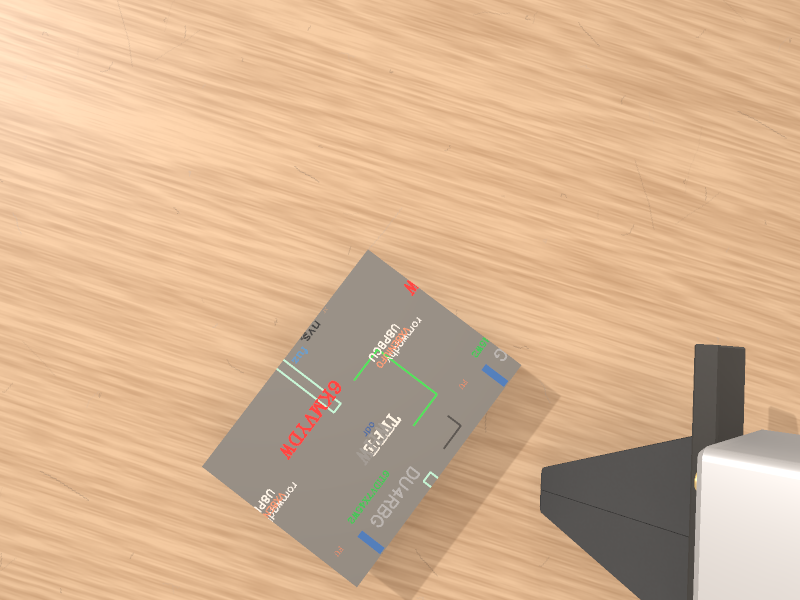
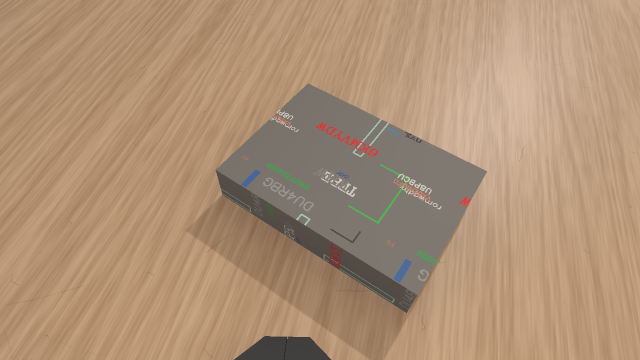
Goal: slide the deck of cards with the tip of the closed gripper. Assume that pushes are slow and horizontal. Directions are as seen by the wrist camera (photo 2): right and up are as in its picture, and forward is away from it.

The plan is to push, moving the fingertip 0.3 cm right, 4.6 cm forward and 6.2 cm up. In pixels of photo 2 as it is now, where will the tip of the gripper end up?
[303, 152]

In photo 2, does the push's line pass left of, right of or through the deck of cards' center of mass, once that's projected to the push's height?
Left of it

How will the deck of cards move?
It slides, and turns clockwise by about 35° (seen from above).
